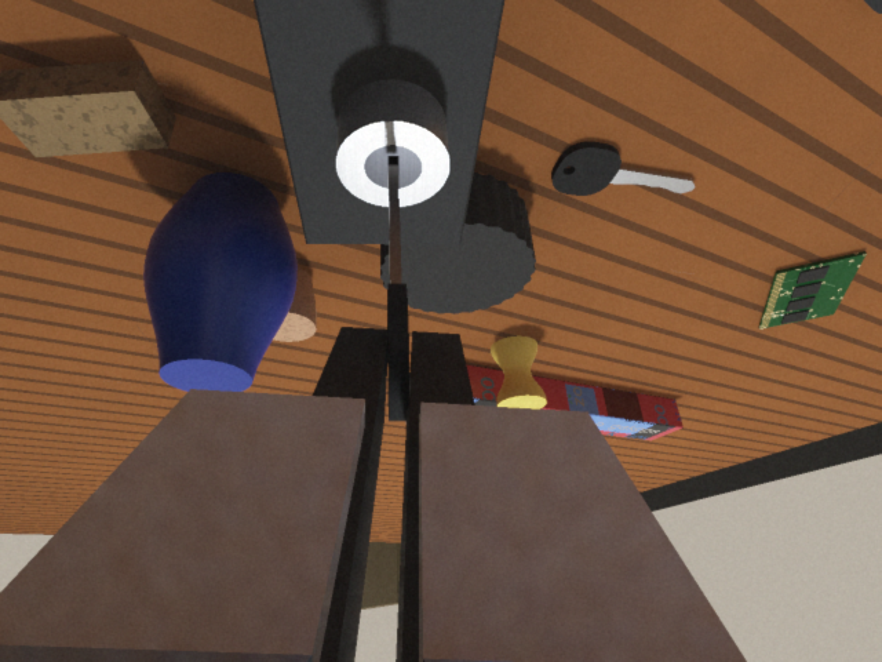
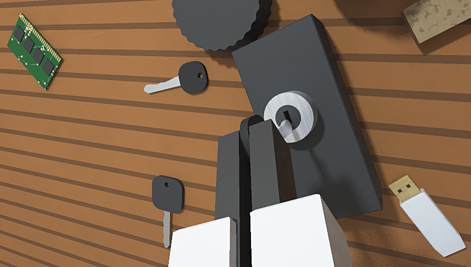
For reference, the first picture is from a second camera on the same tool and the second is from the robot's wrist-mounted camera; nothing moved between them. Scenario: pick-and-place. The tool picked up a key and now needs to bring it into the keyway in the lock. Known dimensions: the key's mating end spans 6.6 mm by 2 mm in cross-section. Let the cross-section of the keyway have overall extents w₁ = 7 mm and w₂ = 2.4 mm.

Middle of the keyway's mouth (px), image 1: (393, 168)
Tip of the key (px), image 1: (392, 168)
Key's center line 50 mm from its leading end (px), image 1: (398, 393)
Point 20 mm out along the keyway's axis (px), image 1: (394, 242)
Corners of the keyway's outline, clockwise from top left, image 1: (387, 155), (399, 155), (398, 180), (387, 179)
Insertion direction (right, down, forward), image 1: [-0.05, -0.88, 0.48]
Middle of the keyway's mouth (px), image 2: (288, 117)
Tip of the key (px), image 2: (289, 125)
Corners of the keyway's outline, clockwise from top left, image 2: (283, 111), (287, 110), (292, 124), (288, 125)
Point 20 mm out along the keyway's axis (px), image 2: (276, 124)
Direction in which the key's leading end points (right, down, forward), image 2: [0.39, -0.19, 0.90]
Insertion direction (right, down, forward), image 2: [0.39, -0.18, 0.90]
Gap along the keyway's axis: 3 mm
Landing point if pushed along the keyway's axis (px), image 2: (290, 124)
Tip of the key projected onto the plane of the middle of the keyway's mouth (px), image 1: (392, 156)
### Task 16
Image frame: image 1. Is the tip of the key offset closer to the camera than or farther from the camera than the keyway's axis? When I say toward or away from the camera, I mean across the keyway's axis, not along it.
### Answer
Closer
